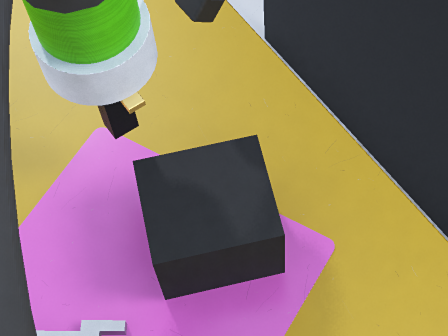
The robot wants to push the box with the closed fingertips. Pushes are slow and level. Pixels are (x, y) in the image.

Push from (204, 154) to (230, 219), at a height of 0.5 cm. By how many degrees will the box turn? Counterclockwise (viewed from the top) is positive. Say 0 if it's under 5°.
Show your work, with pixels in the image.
In the image, it goes mostly down.
The center of mass is at (210, 218). Projected to the push's height, it's at (213, 234).
The push's line passes right of the center of mass.
Pushing down, right of the center of mass, turns it clockwise.
Answer: -16
